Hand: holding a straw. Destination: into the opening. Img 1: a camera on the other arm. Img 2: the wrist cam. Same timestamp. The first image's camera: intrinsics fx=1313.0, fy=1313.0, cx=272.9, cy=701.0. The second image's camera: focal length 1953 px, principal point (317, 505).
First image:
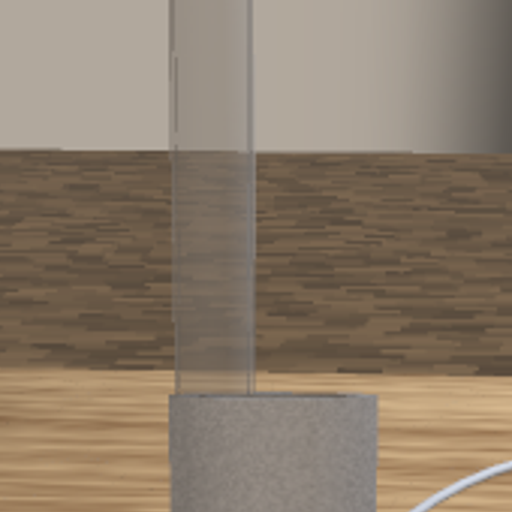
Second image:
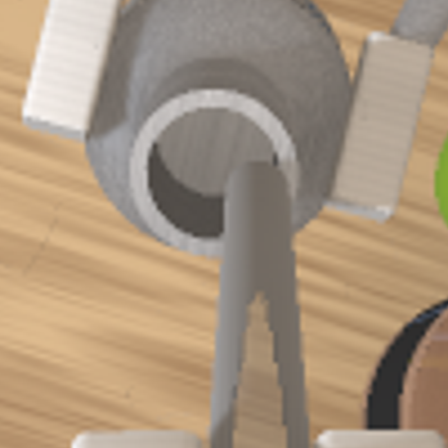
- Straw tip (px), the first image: (215, 393)
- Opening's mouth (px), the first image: (273, 395)
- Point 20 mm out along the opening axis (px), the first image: (273, 200)
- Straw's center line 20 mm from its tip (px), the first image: (212, 199)
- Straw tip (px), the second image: (257, 192)
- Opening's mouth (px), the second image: (213, 174)
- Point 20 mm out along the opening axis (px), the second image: (210, 205)
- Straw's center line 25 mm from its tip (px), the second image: (257, 233)
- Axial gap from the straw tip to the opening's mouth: 0.2 mm
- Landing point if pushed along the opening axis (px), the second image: (257, 192)
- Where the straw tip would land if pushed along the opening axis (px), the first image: (215, 395)
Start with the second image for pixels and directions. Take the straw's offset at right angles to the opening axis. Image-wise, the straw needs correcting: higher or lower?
Higher
